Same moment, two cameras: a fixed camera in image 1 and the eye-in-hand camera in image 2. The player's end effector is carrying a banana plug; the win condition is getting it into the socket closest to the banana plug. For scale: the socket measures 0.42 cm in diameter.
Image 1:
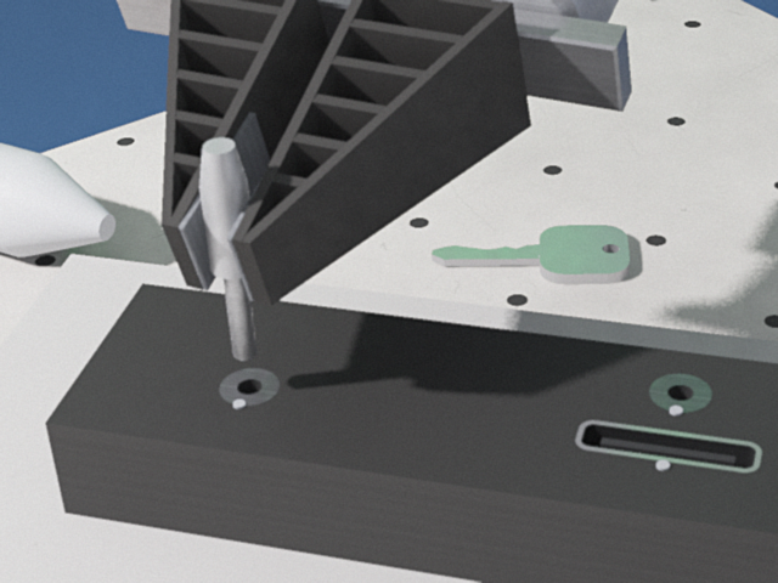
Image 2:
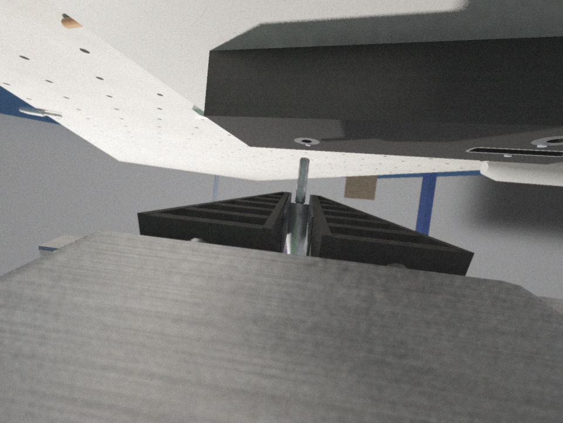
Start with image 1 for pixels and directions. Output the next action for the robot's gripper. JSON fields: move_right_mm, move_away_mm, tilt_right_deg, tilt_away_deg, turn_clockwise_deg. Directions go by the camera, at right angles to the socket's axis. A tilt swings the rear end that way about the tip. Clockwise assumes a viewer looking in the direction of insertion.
{"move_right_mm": 0.0, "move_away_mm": 0.1, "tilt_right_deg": 0, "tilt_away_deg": 0, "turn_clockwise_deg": 0}

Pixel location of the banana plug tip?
(245, 355)

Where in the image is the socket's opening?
(249, 387)

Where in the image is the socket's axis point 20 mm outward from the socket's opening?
(237, 289)

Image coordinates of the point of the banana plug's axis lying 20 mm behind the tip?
(232, 255)

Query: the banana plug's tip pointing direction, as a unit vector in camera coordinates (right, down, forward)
[0.05, 0.82, 0.57]

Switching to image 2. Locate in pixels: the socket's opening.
(306, 141)

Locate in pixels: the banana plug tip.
(304, 158)

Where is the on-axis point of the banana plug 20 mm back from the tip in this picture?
(299, 208)

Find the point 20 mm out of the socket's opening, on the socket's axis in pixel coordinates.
(301, 192)

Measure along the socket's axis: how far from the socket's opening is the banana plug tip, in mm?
7 mm

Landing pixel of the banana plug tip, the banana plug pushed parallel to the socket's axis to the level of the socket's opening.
(306, 141)

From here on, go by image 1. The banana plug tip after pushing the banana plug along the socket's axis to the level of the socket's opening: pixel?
(249, 387)

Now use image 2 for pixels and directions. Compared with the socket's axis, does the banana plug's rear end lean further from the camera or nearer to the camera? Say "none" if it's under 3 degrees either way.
none
